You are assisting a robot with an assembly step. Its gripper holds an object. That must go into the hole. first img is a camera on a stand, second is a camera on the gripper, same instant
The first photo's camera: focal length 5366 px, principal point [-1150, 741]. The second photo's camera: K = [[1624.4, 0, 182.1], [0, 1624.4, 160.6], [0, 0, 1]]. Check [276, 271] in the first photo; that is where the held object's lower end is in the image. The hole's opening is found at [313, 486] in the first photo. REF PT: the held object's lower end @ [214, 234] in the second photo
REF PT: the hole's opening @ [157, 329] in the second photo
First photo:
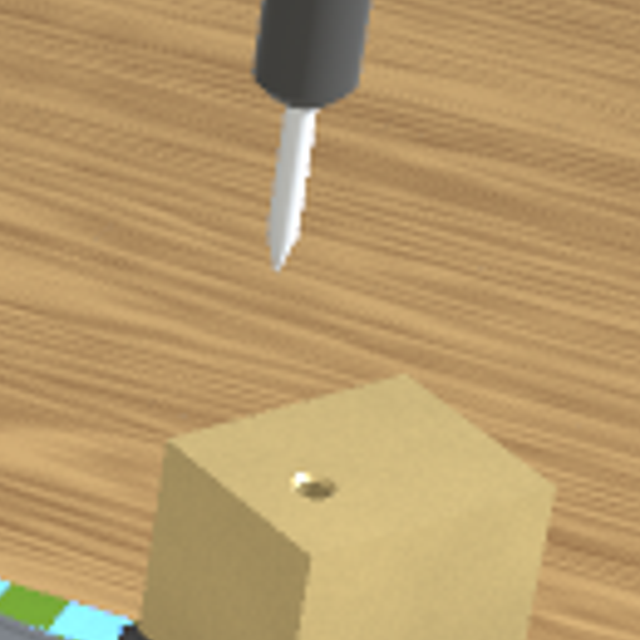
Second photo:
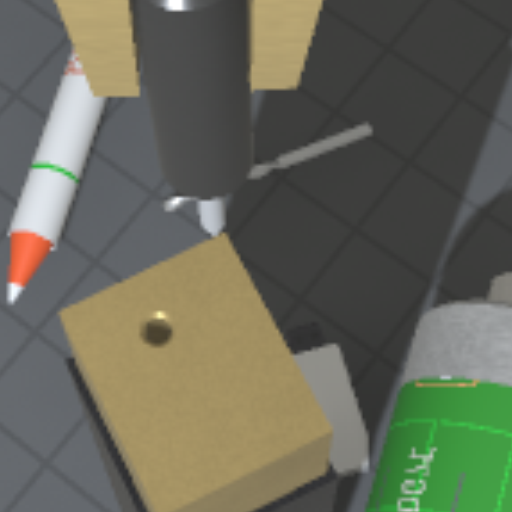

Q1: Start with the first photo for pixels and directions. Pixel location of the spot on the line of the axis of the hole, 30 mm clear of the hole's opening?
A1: [354, 247]
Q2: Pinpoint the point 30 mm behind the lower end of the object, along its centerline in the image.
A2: [313, 25]
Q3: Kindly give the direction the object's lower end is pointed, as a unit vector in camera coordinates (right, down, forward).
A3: [0.03, 0.81, 0.59]
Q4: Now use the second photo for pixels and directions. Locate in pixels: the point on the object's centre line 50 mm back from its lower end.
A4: [194, 47]
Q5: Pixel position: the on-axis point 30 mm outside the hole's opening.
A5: [143, 253]
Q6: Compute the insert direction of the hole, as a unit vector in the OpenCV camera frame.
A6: [0.04, 0.40, 0.91]
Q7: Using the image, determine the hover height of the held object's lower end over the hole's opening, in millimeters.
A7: 22.0 mm
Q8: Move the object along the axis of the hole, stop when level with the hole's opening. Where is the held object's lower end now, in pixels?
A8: [218, 291]
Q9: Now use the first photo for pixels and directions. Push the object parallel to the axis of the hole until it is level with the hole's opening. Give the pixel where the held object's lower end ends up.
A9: [249, 444]
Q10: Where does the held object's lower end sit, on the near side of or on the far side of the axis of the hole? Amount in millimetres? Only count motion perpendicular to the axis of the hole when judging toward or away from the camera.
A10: Far side, 6.9 mm
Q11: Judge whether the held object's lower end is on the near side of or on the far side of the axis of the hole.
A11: Far side
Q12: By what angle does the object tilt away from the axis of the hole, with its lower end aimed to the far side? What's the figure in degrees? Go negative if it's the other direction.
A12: 1.1
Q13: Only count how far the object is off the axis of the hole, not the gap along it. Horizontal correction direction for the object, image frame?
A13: right
